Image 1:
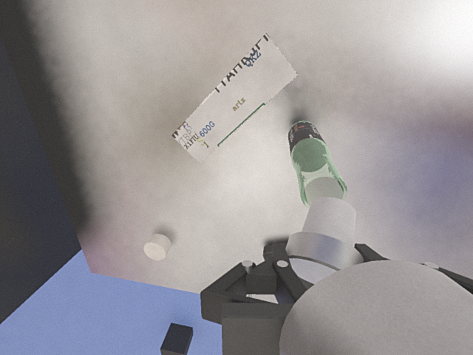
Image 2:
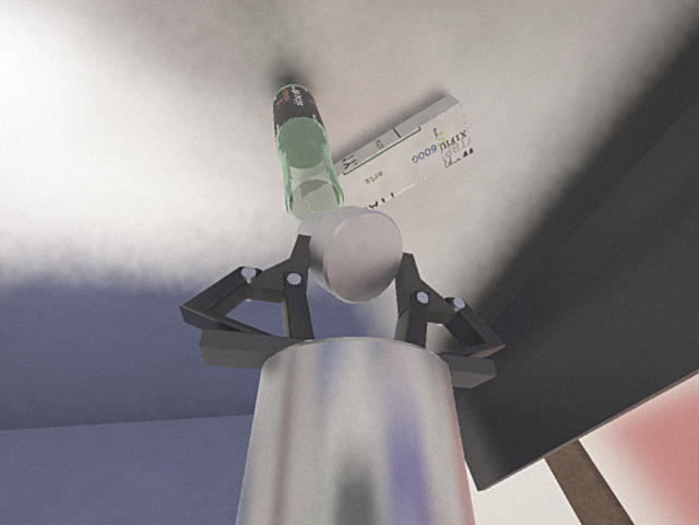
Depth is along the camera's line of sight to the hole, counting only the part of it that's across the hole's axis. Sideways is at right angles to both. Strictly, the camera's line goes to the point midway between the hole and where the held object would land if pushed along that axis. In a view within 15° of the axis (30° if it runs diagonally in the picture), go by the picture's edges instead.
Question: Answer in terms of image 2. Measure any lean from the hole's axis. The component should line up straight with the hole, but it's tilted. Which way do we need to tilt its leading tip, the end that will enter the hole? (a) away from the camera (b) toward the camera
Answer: b

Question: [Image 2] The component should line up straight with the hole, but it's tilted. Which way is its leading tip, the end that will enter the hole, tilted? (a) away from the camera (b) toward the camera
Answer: a

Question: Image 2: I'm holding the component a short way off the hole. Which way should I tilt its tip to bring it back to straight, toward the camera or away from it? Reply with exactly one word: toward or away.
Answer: toward

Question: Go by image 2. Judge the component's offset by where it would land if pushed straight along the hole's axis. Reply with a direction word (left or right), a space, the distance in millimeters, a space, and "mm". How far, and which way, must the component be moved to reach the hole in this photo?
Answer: right 1.5 mm

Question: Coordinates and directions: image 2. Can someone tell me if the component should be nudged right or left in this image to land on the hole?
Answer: It should be nudged right.

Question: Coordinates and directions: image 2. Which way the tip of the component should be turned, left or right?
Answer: It should be turned to the right.

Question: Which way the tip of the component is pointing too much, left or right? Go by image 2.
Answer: It points too much to the left.

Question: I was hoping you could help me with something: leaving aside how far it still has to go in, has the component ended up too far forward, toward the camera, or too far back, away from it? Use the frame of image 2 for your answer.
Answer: back

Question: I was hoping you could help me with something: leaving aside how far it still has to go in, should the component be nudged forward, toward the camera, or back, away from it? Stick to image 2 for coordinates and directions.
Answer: forward
